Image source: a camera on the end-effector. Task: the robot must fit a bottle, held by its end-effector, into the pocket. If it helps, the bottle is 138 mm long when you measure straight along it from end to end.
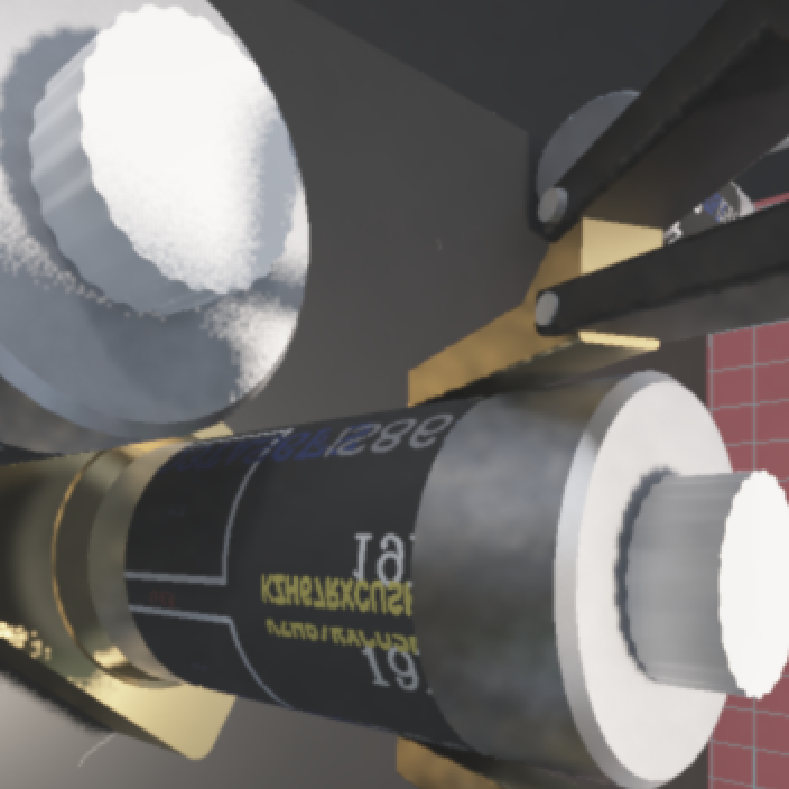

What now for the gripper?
It's lined up and straight, so guide it straight in.
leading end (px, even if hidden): (187, 561)
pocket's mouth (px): (168, 558)
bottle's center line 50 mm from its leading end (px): (318, 566)
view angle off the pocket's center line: 36°
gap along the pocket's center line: 9 mm
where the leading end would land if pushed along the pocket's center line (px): (167, 560)
